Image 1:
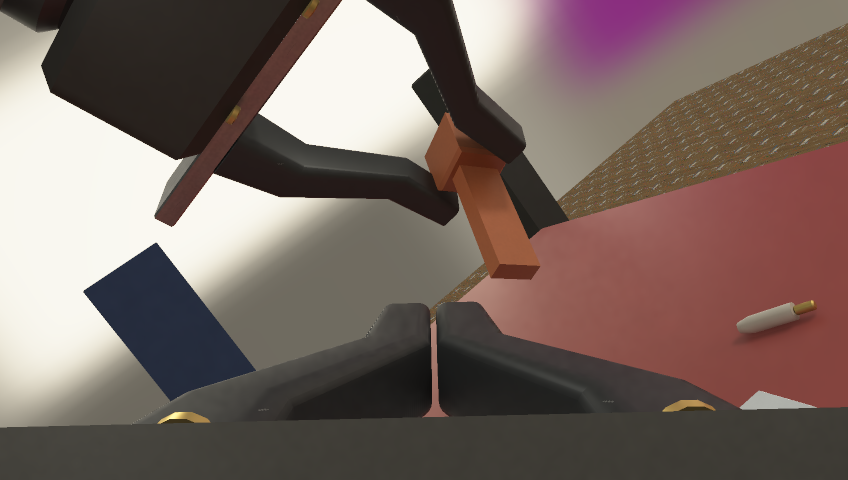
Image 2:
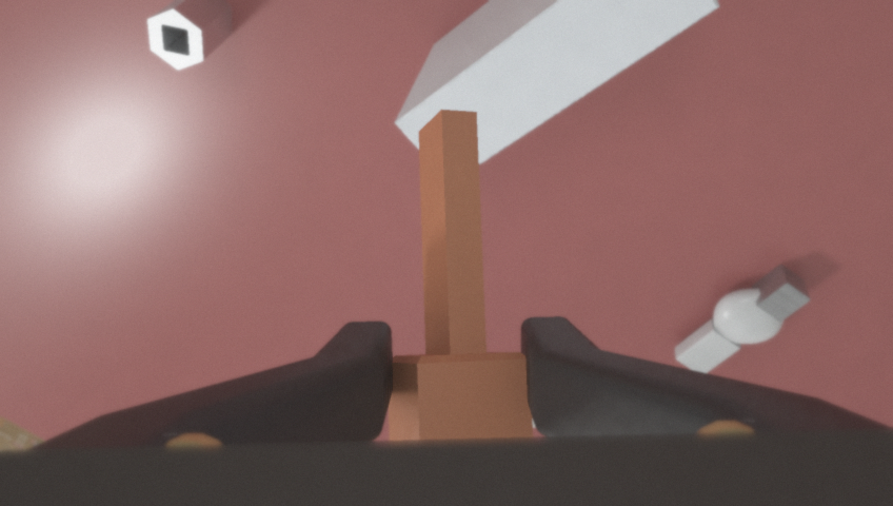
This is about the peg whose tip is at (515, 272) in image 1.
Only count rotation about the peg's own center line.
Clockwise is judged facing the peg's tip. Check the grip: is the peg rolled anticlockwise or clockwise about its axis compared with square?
anticlockwise
